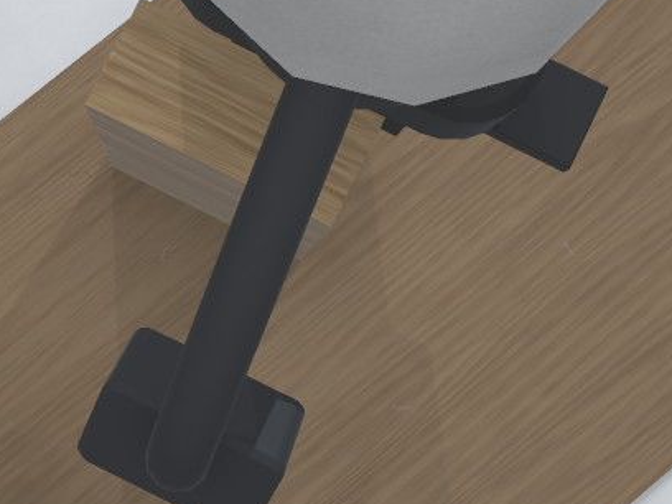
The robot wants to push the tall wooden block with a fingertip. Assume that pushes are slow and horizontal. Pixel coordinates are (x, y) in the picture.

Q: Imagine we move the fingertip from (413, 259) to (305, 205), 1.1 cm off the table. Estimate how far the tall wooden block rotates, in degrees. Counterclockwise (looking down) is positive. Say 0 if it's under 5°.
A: 0
